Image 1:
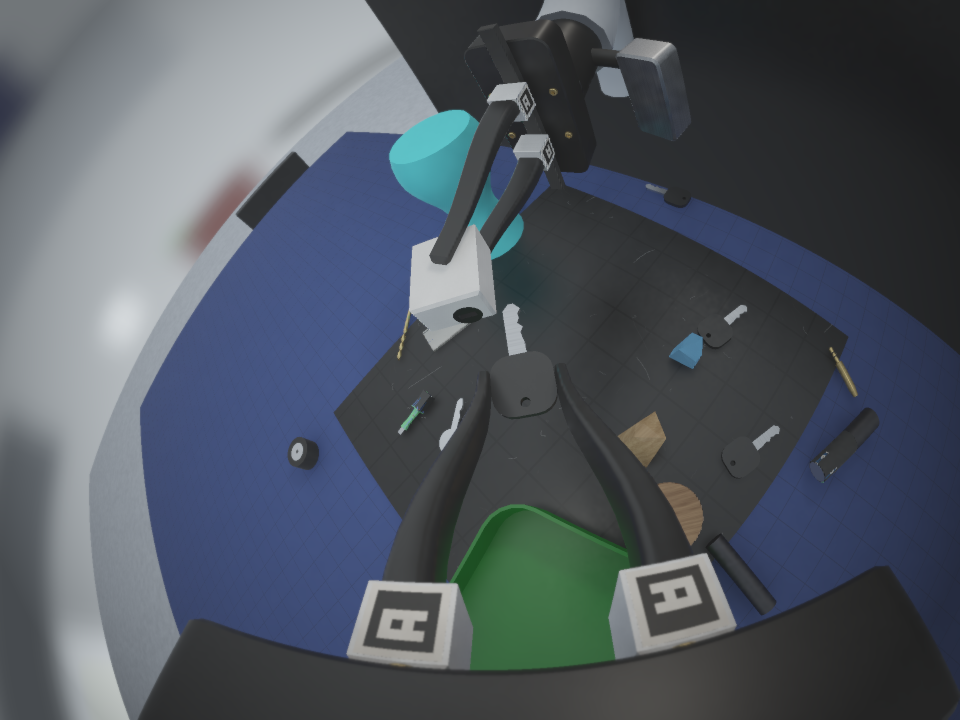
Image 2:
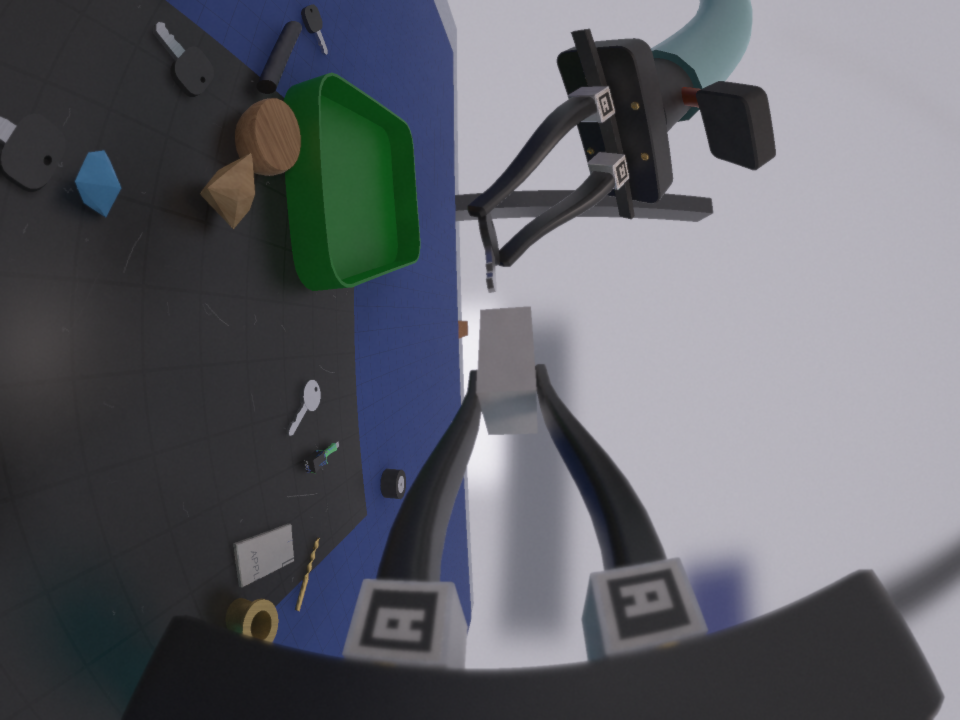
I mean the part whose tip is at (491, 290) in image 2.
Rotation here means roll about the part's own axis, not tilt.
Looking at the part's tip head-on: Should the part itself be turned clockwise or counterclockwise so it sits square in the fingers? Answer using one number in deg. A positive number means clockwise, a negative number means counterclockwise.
-7.4

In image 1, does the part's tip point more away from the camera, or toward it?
Away

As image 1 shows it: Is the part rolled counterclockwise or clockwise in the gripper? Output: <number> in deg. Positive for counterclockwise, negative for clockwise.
7.4

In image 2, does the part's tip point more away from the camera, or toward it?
Toward
